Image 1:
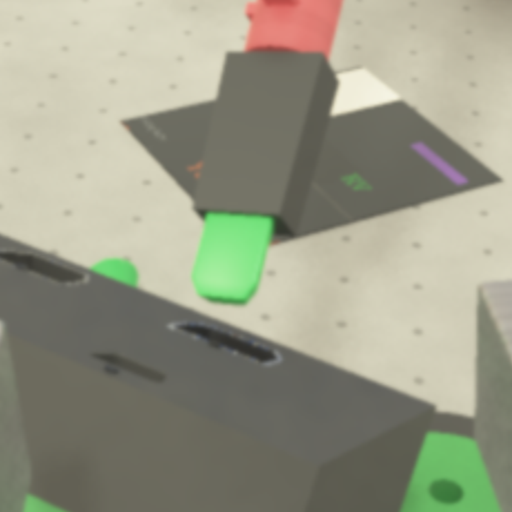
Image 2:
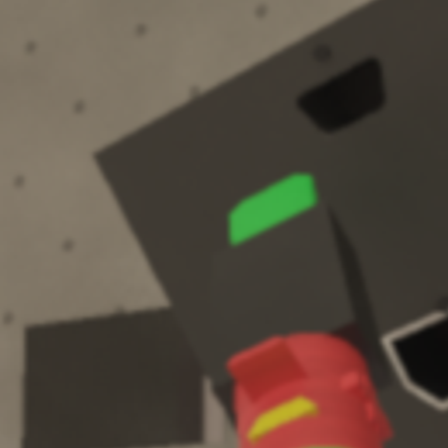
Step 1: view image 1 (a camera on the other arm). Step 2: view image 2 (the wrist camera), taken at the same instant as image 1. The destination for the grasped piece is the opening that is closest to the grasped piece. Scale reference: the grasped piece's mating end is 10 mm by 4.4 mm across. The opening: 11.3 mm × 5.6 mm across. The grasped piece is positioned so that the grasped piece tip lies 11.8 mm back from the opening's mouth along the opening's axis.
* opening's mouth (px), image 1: (132, 365)
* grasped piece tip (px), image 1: (224, 300)
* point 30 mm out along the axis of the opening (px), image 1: (189, 154)
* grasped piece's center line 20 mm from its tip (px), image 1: (257, 169)
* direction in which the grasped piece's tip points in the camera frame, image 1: [-0.23, 0.95, -0.23]
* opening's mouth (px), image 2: (344, 99)
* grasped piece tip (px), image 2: (276, 199)
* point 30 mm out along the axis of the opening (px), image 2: (243, 142)
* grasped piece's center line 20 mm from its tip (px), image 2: (289, 294)
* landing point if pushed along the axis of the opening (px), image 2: (314, 180)
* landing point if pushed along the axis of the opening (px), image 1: (201, 379)
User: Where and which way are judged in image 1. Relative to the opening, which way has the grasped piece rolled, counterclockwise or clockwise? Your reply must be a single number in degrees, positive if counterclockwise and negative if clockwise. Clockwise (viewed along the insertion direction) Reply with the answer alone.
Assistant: -4
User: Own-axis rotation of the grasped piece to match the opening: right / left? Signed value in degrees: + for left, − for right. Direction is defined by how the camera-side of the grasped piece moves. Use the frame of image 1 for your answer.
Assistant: -4
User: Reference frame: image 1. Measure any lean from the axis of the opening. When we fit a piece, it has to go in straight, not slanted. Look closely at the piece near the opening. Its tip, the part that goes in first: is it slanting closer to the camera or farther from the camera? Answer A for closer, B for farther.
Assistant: A
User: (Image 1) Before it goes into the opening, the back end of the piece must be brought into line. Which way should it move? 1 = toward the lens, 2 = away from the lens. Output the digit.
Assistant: 1
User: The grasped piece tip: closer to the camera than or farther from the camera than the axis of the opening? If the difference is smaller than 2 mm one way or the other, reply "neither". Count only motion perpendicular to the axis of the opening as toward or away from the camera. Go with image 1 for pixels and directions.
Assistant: farther
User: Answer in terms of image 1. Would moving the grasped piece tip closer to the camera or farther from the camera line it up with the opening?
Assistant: closer
